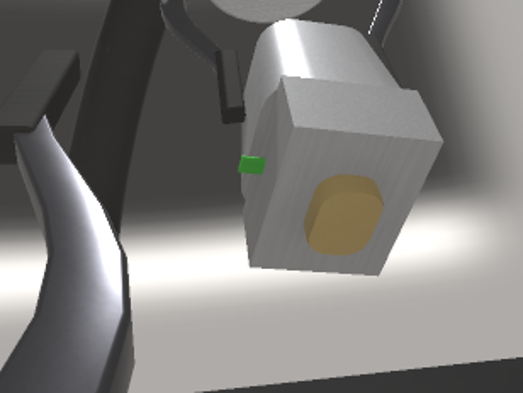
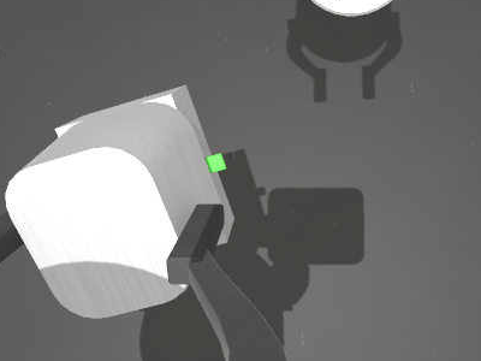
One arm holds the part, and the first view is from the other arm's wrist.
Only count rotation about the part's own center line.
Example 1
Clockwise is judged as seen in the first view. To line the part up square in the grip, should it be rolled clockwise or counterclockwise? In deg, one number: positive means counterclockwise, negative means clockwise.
16
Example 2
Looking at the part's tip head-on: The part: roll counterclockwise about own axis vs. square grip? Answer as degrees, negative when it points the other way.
-16
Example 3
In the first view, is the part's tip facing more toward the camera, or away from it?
Toward
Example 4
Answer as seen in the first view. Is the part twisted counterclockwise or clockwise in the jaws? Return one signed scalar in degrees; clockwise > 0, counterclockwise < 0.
16
